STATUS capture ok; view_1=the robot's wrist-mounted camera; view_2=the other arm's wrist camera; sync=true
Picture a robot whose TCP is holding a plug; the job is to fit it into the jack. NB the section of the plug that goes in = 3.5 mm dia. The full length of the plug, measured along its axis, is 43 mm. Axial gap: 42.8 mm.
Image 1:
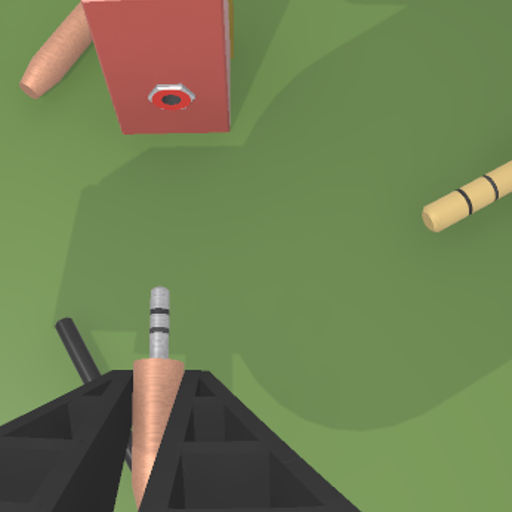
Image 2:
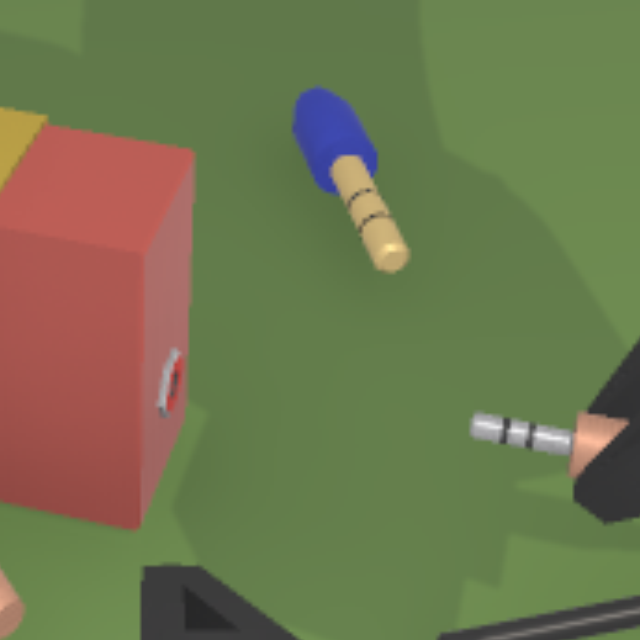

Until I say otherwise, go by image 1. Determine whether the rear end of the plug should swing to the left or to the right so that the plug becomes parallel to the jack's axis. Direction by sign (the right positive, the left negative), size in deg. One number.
0
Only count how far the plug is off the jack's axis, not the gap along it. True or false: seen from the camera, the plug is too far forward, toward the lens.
True
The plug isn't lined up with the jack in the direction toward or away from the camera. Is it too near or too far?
Too near
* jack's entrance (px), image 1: [171, 99]
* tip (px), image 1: [160, 288]
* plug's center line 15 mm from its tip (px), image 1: [158, 368]
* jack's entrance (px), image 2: [174, 384]
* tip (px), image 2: [471, 424]
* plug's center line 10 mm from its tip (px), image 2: [543, 438]
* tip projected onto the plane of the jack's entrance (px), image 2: [174, 365]
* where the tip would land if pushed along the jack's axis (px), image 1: [168, 90]
